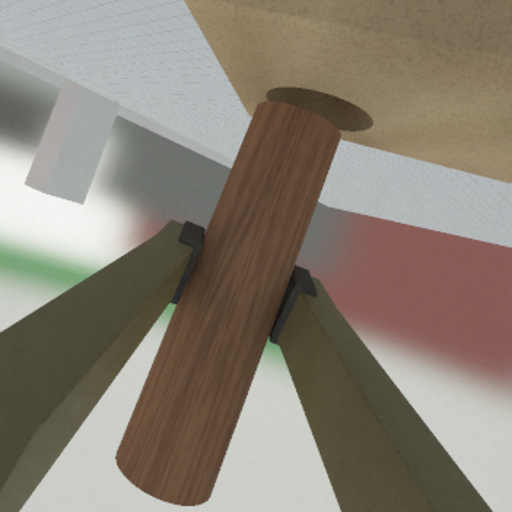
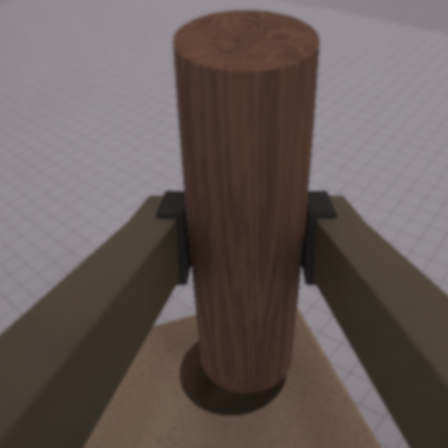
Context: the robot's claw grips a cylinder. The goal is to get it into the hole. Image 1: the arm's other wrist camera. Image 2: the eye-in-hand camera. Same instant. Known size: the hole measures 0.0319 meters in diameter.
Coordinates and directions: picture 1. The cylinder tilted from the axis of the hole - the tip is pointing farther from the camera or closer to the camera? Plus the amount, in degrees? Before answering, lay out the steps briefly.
If it were straight, the cylinder would be seen about 75° from end-on
It's seen about 72° from end-on
Its tail end leans 75 - 72 = 3° closer to the camera, so its tip points farther from the camera
Answer: 3° farther
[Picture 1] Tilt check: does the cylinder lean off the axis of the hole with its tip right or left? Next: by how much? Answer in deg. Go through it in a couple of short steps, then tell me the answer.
Tip at (298, 123)
50 mm back along its center line: (234, 287)
If it were straight, that would be at (245, 290)
The difference has a component of 10.5 px left
At about 3.64 px/mm, that's 10.5 / 3.64 = 2.9 mm
Its tail end leans asin(2.9 / 50) = 3° that way, so its tip points right
Answer: 3° right
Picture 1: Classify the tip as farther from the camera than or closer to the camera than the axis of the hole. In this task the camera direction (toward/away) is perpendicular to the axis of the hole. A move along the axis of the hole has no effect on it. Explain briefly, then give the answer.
Picture 1: tip at (298, 123), hole at (318, 110)
Picture 2: tip at (246, 355), hole at (233, 370)
Let g be the gap along the axis, d the offset away from picture 1's camera, and s the offset to the right in picture 1
s ≈ -4.5 mm
In picture 1 it looks 5.0 mm out along the axis: 0.95 g + 0.3 d + 0.01 s = 5.0
In picture 2 it looks 3.9 mm out along the axis: 0.56 g + 0.83 d - 0.05 s = 3.9
Solving: g = 5.0 mm, d = 1.1 mm
Answer: farther
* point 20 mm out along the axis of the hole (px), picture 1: (298, 175)
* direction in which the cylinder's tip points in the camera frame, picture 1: [0.37, -0.91, 0.18]
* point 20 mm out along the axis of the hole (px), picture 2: (226, 329)
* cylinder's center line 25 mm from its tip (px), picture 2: (246, 303)
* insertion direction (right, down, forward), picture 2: [0.07, 0.88, 0.48]
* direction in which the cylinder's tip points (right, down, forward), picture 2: [0.00, 0.86, 0.52]
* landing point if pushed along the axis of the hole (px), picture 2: (247, 364)
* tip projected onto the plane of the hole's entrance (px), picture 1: (302, 107)
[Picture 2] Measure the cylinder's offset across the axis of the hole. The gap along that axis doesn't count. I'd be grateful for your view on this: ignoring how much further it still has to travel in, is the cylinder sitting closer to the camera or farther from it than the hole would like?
farther
